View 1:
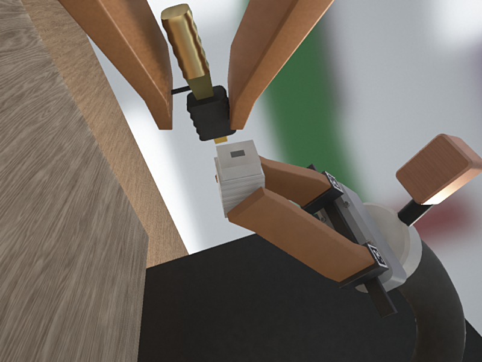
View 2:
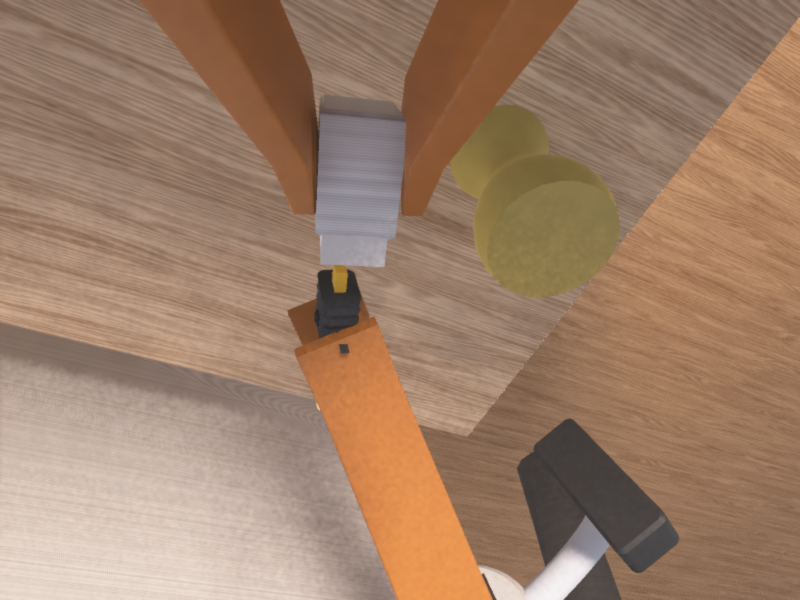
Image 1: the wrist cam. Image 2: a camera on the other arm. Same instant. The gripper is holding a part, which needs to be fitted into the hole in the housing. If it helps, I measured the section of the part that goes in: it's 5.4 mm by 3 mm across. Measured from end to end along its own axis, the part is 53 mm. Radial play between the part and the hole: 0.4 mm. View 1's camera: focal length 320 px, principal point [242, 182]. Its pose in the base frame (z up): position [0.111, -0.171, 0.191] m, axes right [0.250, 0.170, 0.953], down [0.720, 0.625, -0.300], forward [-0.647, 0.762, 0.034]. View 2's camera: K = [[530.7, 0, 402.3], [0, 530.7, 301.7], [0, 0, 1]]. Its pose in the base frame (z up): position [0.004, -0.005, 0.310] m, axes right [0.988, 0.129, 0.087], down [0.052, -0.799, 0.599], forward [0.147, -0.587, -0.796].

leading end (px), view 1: [221, 140]
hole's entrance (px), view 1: [237, 153]
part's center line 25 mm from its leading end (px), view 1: [203, 91]
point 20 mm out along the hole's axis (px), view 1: [234, 116]
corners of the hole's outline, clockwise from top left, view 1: [230, 152], [243, 149], [245, 155], [231, 157]
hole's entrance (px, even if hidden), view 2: [350, 250]
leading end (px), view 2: [340, 267]
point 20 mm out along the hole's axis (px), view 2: [345, 320]
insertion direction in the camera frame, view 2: [0.12, -0.87, -0.48]
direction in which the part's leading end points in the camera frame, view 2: [0.14, -0.77, -0.62]
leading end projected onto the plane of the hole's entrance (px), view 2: [342, 240]
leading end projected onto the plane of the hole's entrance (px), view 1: [222, 153]

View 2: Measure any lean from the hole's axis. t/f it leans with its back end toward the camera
false

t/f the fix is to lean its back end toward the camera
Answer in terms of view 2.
true

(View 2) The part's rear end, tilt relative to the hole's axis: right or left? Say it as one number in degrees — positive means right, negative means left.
-0.7

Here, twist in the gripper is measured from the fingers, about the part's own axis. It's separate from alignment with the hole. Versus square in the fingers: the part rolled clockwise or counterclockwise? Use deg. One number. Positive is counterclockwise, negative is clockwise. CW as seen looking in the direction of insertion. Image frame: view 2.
0.3

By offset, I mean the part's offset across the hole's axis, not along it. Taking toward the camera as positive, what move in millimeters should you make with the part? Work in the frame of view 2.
6.1 mm

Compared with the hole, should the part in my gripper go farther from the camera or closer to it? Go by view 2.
It should go closer to the camera.
